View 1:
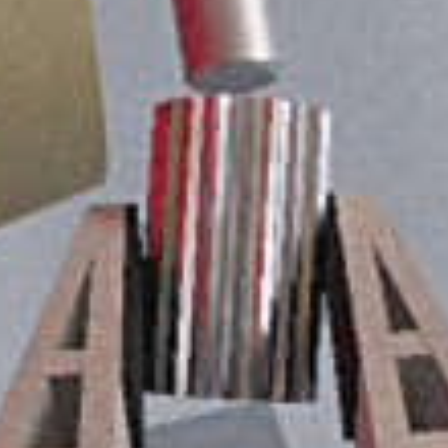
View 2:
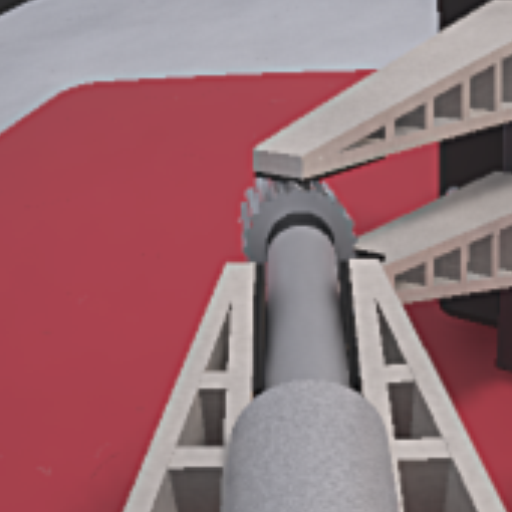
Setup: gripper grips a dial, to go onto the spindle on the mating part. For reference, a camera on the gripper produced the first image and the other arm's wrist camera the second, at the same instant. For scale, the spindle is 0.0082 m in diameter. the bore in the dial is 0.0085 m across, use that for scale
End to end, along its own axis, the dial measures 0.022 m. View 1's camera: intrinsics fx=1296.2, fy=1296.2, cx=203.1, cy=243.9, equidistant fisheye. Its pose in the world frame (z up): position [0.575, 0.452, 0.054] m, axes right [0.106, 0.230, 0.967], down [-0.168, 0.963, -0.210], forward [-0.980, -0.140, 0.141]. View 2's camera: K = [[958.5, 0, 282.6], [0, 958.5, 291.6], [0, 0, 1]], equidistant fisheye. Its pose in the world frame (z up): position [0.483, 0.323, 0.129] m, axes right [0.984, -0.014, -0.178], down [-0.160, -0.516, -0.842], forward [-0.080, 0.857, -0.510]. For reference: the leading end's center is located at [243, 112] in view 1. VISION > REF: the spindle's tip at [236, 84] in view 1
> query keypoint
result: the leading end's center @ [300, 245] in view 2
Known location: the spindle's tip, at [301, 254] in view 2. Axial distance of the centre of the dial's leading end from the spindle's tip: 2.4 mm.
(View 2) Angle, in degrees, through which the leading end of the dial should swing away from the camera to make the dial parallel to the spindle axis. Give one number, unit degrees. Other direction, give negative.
12
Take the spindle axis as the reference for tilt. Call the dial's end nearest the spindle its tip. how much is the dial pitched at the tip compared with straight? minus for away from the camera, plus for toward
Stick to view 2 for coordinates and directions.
+12°
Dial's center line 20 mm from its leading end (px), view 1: [228, 365]
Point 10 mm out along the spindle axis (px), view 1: [256, 205]
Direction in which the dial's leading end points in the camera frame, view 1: [0.06, -1.00, 0.08]
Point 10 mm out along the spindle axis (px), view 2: [299, 222]
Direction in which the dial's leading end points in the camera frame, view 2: [0.06, 0.25, -0.97]
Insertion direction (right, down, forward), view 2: [0.00, 0.45, -0.89]
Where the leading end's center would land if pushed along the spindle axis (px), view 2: [300, 253]
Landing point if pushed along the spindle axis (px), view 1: [238, 84]
